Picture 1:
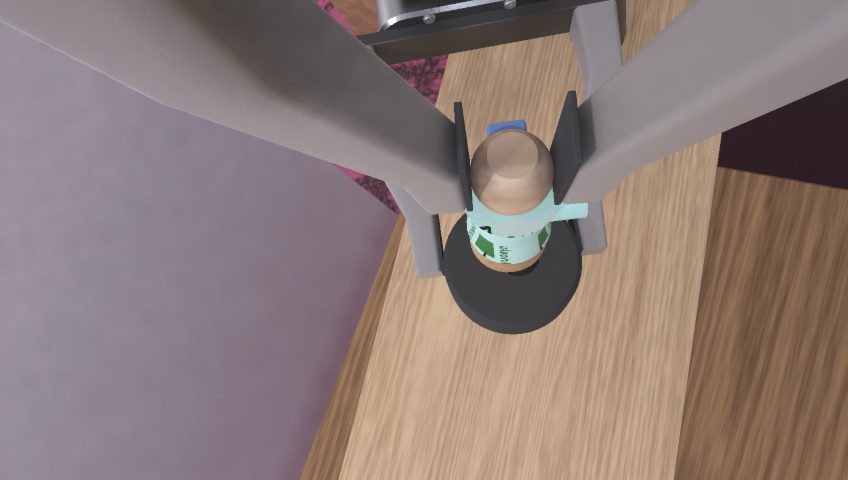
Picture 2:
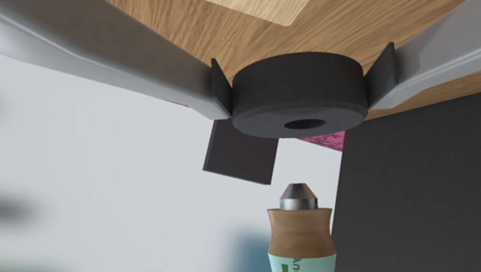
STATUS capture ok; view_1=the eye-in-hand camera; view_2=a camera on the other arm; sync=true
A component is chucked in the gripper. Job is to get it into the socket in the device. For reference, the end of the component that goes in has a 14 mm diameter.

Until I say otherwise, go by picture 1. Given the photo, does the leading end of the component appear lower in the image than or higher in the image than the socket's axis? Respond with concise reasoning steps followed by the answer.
Tip at (507, 243), socket at (517, 254)
Gap along the axis ≈ 22.1 mm
Pushed straight in, it lands at (506, 260)
Its miss has a component of 5.3 px down in the image
Scale that way ≈ 2.62 px/mm
Offset = 5.3 / 2.62 = 2.0 mm
Final answer: lower
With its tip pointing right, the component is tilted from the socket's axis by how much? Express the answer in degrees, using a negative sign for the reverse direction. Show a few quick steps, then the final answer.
Tip at (507, 243)
50 mm back along its center line: (510, 193)
If it were straight, that would be at (510, 187)
The difference has a component of 0.5 px left
At about 4.14 px/mm, that's 0.5 / 4.14 = 0.1 mm
Its back end leans asin(0.1 / 50) = 0° that way
Final answer: 0
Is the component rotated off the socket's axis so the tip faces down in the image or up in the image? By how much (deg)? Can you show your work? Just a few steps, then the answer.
Tip at (507, 243)
50 mm back along its center line: (510, 193)
If it were straight, that would be at (510, 187)
The difference has a component of 6.5 px down in the image
At about 3.82 px/mm, that's 6.5 / 3.82 = 1.7 mm
Its back end leans asin(1.7 / 50) = 2° that way, so its tip points up in the image
Final answer: up, 2°
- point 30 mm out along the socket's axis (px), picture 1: (520, 230)
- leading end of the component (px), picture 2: (297, 183)
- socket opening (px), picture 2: (305, 124)
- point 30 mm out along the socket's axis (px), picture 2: (311, 204)
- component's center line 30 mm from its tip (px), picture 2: (302, 268)
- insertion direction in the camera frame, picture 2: [-0.03, -0.97, 0.23]
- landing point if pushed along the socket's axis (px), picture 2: (293, 126)
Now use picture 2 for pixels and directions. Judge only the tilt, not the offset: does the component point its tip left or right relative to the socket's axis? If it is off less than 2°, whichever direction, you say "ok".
ok
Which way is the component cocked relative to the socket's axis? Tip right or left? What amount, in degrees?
0°
